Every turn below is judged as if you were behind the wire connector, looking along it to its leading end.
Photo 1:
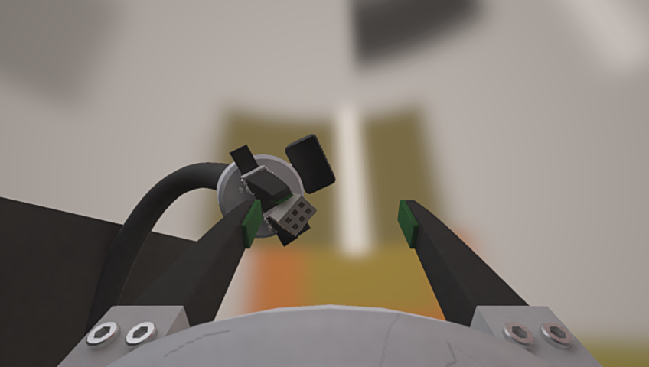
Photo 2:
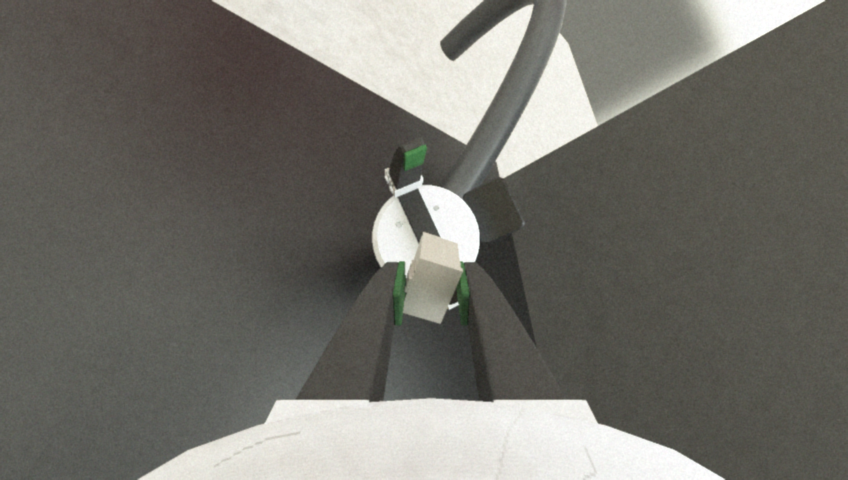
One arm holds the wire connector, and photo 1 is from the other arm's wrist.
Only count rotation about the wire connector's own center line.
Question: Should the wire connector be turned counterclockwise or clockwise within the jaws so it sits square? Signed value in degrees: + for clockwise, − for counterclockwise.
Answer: -18.5
